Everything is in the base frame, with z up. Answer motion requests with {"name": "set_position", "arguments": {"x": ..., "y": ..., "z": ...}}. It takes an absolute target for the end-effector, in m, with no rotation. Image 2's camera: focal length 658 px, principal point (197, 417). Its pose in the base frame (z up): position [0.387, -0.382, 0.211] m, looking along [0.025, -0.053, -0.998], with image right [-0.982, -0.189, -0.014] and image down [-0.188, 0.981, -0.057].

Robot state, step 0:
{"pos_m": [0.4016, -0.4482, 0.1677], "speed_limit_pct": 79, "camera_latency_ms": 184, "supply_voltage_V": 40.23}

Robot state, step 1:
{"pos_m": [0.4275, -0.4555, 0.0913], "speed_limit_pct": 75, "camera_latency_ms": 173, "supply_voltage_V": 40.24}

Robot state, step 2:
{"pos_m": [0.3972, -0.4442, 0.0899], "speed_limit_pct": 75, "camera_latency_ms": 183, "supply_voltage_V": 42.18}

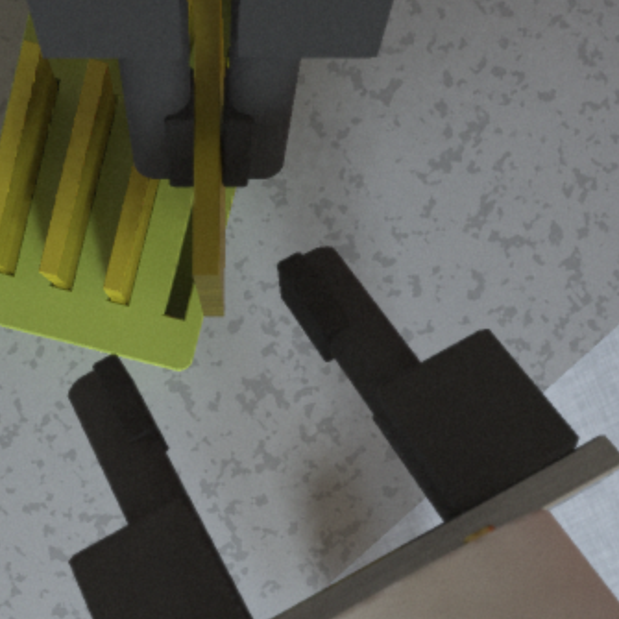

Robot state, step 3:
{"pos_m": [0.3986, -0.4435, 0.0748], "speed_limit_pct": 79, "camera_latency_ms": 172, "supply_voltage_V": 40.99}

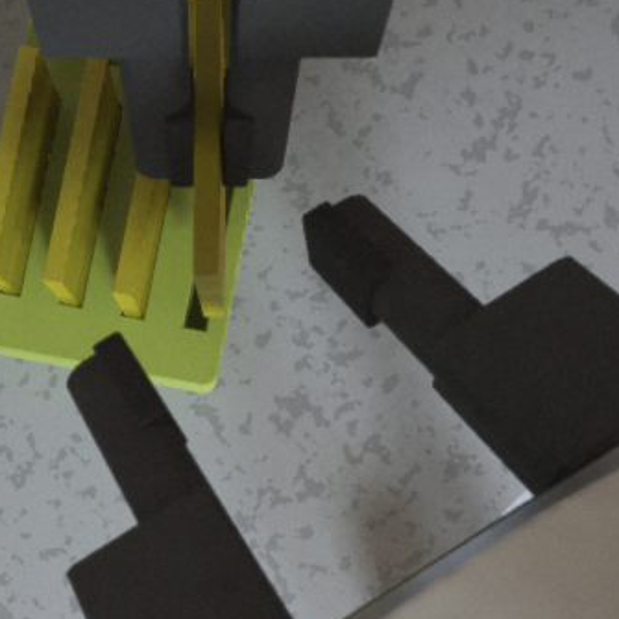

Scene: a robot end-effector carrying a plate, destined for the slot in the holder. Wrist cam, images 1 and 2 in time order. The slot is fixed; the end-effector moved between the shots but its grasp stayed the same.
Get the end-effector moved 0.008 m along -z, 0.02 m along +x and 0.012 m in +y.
{"name": "set_position", "arguments": {"x": 0.4186, "y": -0.4315, "z": 0.0668}}
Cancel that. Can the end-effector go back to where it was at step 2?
{"name": "set_position", "arguments": {"x": 0.3972, "y": -0.4442, "z": 0.0899}}
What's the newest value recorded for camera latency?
172 ms
